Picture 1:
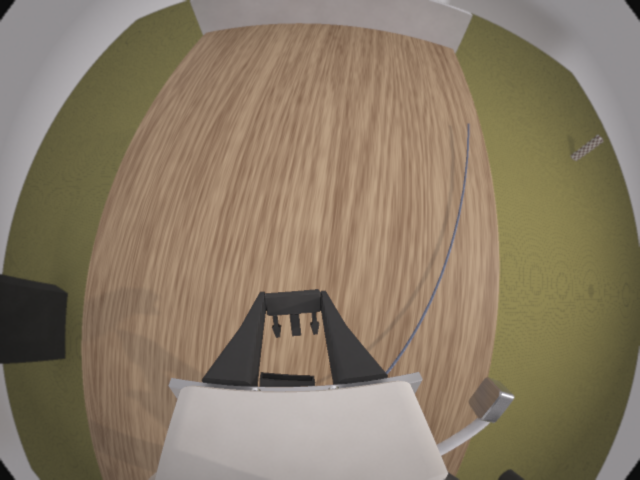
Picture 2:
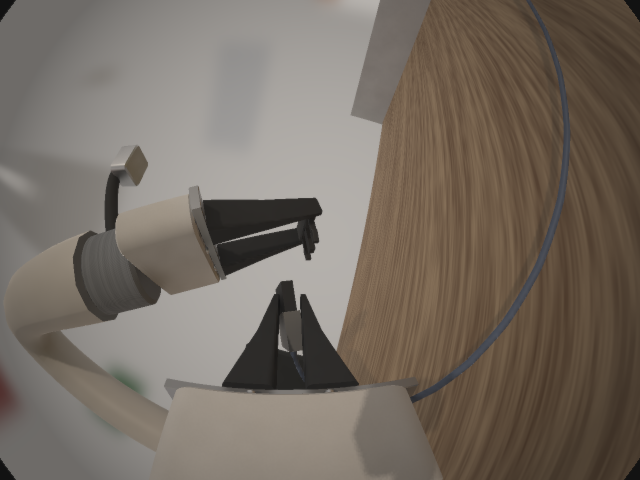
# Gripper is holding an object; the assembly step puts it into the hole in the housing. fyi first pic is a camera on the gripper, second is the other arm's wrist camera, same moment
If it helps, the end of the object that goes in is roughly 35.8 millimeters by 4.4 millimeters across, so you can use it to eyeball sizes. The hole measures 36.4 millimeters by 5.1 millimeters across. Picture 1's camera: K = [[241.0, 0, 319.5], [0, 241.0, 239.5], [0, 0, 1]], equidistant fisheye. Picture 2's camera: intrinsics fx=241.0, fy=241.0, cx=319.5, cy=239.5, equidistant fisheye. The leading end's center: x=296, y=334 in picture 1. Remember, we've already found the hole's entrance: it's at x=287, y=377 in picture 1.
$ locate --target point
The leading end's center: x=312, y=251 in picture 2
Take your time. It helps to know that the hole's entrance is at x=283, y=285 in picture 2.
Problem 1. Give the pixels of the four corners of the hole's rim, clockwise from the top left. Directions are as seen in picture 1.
x=262, y=373, x=312, y=376, x=313, y=381, x=261, y=378
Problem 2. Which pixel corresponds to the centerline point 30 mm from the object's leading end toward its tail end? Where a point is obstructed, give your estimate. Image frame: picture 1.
x=292, y=300
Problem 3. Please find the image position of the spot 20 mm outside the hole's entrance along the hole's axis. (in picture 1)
x=289, y=357
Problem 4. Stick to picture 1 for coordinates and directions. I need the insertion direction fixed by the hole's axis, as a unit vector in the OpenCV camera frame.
[-0.13, 0.97, 0.18]
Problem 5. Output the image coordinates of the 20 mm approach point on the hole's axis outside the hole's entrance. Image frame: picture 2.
x=279, y=259
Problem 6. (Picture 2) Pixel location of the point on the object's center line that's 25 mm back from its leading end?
x=306, y=224
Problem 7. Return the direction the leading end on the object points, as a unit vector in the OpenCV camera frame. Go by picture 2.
[0.21, 0.86, -0.46]
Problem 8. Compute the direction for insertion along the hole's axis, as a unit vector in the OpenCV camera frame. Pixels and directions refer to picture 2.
[0.17, 0.94, -0.30]
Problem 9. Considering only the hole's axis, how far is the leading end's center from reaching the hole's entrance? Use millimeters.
22.8 mm
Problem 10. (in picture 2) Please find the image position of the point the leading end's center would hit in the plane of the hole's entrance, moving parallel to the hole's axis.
x=316, y=280
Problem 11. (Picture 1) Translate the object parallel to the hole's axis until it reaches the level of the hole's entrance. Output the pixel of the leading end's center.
x=294, y=357
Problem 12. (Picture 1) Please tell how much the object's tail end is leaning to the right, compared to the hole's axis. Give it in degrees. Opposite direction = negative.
-10.6
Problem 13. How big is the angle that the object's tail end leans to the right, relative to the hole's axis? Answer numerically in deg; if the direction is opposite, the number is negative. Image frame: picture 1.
-10.6
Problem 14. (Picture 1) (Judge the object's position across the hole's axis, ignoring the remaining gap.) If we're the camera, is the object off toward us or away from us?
away from us
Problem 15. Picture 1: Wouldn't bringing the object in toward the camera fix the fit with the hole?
Yes
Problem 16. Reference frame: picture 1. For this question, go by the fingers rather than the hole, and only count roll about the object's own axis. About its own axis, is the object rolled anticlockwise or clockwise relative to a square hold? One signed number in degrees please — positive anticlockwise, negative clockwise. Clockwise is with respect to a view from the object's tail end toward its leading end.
0.7
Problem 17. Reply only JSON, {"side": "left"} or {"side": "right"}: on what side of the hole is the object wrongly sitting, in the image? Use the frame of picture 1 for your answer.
{"side": "right"}
